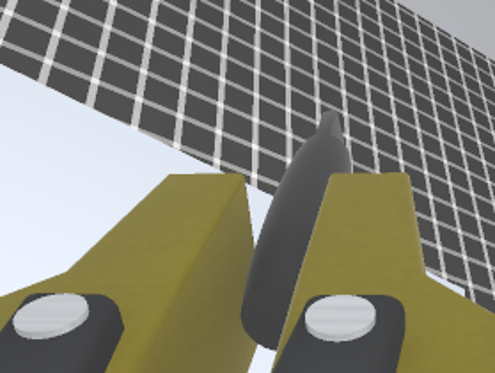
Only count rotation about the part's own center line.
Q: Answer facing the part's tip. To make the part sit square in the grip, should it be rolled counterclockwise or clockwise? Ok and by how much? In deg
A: Counterclockwise, 9°

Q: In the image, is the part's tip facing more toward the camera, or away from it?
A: Away

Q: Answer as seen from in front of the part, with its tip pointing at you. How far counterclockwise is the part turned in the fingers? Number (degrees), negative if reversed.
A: -9
